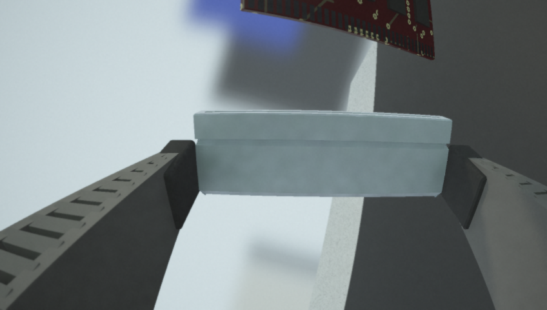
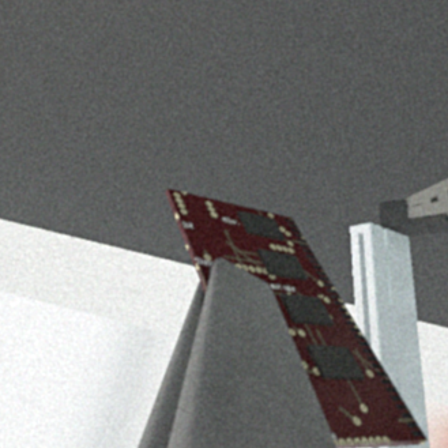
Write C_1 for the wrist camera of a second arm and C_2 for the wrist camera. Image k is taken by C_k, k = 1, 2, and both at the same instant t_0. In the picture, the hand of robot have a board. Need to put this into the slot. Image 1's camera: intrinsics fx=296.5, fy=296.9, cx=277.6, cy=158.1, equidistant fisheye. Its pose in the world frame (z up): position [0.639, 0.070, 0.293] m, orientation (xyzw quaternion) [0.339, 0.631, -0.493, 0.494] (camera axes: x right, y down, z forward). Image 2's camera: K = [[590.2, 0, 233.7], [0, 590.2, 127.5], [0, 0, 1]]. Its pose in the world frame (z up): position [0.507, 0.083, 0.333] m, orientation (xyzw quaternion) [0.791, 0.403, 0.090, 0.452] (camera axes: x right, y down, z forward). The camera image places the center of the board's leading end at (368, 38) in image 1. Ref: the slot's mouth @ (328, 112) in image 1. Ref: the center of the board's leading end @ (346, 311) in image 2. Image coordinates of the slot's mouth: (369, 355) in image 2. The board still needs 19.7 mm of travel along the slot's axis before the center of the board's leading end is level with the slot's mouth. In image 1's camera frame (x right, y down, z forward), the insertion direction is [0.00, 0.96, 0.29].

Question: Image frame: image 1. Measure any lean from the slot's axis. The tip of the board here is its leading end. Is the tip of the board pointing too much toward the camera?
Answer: Yes
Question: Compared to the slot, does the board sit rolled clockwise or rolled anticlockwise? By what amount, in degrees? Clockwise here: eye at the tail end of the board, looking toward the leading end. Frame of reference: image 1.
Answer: 35° anticlockwise
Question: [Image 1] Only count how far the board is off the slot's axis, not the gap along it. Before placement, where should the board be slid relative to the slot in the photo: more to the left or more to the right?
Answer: It should be slid more to the left.
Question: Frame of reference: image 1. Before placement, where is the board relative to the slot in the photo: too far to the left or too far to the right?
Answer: It's too far to the right.
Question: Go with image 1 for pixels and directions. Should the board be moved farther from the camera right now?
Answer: Yes
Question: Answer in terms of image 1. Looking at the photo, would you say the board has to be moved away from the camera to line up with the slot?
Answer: Yes
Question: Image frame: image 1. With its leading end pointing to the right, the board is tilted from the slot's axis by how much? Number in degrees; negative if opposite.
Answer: +2
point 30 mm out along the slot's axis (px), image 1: (329, 2)
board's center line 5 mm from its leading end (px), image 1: (367, 19)
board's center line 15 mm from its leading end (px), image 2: (303, 306)
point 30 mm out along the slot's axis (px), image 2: (300, 347)
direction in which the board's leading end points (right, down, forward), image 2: [0.79, 0.26, 0.56]
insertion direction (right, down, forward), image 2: [0.70, 0.31, 0.65]
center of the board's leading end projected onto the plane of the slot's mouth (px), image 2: (388, 319)
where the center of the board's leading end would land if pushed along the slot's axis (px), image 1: (365, 117)
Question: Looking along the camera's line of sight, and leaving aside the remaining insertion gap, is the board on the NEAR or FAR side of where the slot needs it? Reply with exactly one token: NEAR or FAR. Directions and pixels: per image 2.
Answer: NEAR
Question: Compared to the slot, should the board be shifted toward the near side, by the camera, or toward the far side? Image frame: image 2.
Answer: Toward the far side, 5 mm.
